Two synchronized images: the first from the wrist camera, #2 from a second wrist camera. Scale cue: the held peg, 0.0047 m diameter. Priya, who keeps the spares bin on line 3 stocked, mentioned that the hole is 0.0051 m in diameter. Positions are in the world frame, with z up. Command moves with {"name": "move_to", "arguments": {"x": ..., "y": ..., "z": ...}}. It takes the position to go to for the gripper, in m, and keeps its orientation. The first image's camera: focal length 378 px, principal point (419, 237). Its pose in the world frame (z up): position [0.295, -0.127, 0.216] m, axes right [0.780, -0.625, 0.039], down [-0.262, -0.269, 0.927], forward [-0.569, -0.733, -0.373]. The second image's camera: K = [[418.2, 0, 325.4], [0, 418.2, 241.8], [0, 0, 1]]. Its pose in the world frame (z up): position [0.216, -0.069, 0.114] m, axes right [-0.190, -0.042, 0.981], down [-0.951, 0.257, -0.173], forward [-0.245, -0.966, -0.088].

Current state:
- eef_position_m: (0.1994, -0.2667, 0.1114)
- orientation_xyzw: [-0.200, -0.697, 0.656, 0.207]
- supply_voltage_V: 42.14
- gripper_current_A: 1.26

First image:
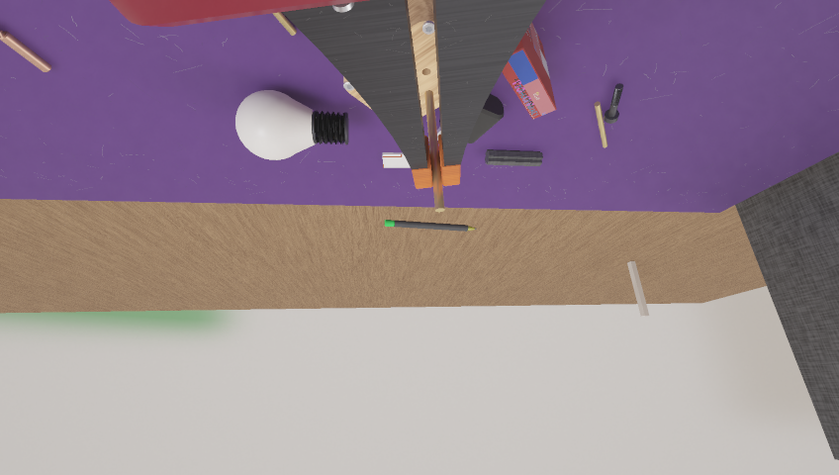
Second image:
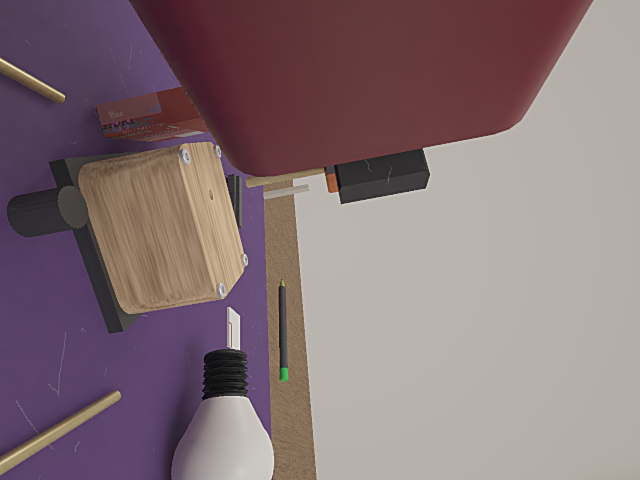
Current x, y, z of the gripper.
(0.1994, -0.2667, 0.1114)
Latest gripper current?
1.26 A
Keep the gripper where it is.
{"name": "move_to", "arguments": {"x": 0.1994, "y": -0.2667, "z": 0.1114}}
